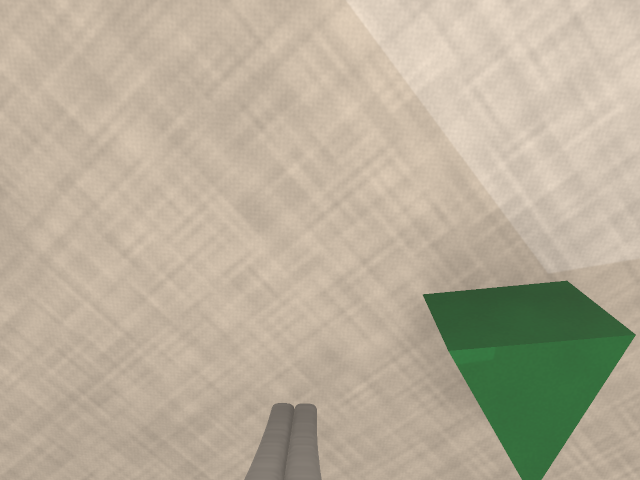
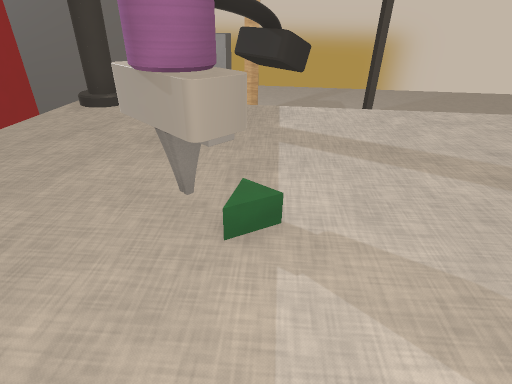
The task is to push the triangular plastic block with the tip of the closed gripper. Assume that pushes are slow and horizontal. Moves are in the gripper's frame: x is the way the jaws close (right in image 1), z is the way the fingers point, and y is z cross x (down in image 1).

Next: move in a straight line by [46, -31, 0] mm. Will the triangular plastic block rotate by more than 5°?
Yes
